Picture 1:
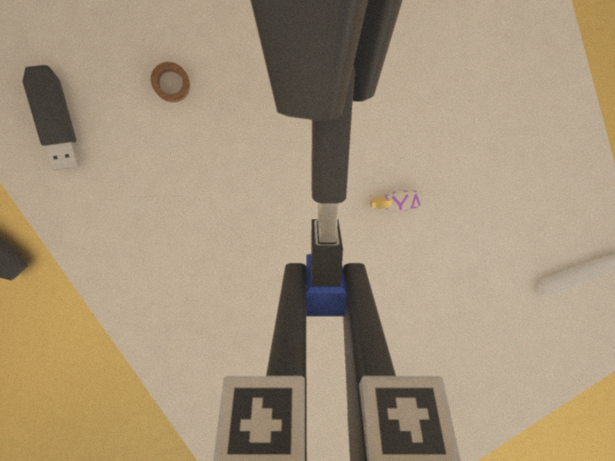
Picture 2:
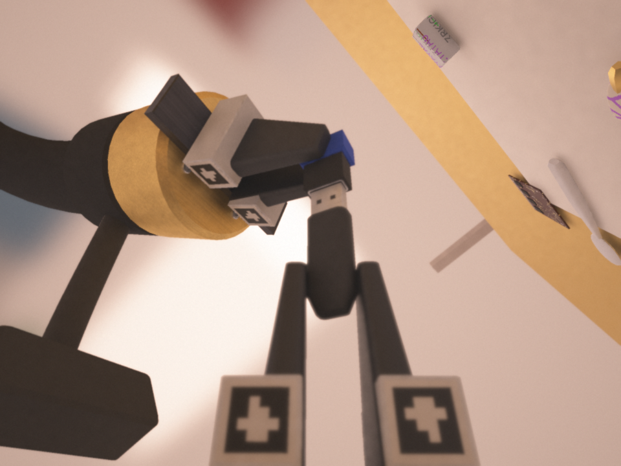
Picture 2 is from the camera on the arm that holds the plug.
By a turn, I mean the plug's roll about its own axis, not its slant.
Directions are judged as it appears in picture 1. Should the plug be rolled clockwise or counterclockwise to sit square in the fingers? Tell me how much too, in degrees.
clockwise, 27 degrees

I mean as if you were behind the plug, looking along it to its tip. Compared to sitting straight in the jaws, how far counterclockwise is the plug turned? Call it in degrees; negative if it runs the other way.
+27

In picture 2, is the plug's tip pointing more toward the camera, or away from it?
away

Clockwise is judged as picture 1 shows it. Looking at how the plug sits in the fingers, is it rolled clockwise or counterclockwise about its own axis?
counterclockwise
